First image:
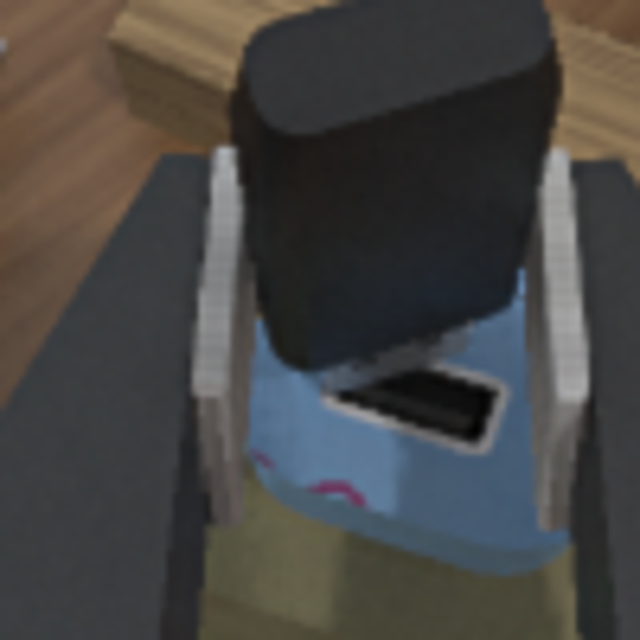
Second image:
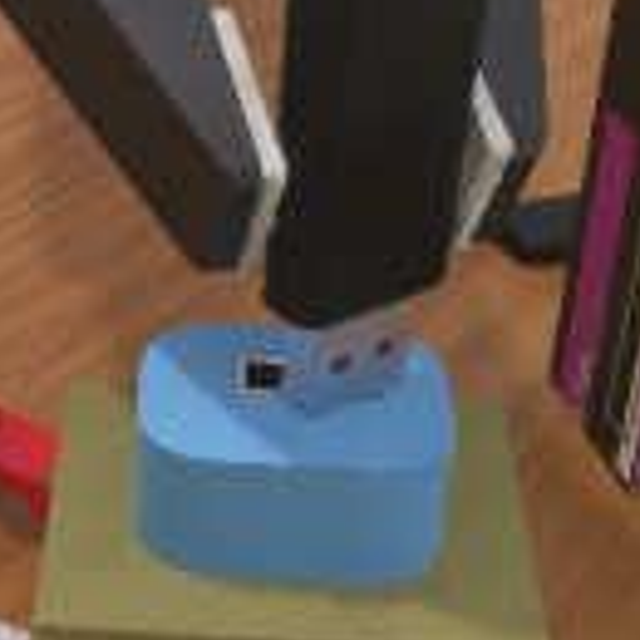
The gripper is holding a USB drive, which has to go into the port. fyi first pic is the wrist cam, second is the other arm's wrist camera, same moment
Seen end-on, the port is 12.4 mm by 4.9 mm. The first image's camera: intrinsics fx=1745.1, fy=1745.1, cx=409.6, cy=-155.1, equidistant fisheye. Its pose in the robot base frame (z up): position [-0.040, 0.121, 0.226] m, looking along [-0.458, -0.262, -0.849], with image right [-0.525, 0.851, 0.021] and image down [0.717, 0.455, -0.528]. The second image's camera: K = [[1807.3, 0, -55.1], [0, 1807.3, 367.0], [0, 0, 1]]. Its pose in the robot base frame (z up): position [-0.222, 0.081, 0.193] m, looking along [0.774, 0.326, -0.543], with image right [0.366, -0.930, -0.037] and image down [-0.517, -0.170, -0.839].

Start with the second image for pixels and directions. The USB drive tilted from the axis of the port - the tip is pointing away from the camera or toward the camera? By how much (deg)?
away, 3 degrees
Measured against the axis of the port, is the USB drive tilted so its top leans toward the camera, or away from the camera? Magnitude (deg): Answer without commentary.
toward, 3 degrees
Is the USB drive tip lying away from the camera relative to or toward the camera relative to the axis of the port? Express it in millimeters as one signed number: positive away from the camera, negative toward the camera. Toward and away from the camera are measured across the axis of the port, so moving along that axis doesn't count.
-2
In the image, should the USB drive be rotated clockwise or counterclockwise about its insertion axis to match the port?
clockwise
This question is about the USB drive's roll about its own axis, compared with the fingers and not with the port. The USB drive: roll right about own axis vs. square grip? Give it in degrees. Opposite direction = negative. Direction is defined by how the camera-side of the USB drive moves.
+19
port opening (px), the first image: x=413, y=394
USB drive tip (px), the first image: x=387, y=349
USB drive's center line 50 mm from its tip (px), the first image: x=398, y=53
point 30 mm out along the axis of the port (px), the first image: x=425, y=279
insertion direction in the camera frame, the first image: [-0.02, 0.53, 0.85]
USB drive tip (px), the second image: x=341, y=392
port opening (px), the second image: x=308, y=378
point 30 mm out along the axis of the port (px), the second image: x=332, y=102
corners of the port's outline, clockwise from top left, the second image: x=245, y=362, x=370, y=368, x=373, y=395, x=245, y=389
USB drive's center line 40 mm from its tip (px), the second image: x=387, y=15
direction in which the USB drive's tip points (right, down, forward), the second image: [0.03, 0.81, 0.58]
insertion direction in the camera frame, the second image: [0.04, 0.84, 0.54]
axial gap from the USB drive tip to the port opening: 0 mm
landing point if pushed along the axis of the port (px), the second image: x=341, y=395
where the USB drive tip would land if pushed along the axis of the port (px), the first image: x=387, y=350
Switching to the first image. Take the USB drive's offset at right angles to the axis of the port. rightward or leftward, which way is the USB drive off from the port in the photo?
leftward
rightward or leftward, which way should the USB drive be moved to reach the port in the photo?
rightward
